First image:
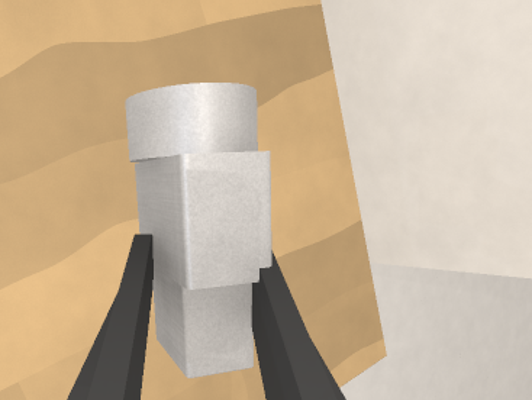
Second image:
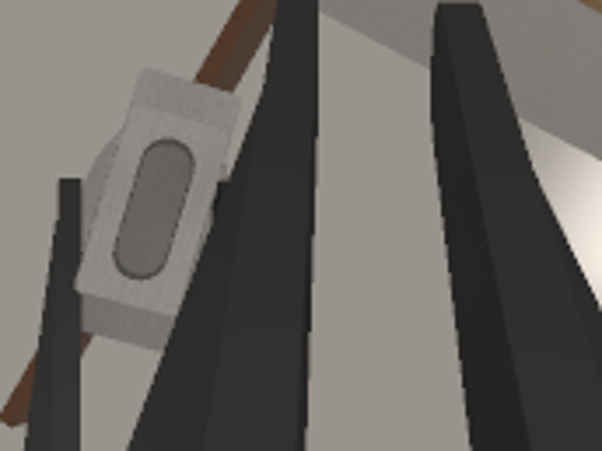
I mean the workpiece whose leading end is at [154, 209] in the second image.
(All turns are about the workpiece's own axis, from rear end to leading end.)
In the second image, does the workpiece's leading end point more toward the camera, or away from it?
toward

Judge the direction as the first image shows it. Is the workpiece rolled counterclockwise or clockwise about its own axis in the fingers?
counterclockwise
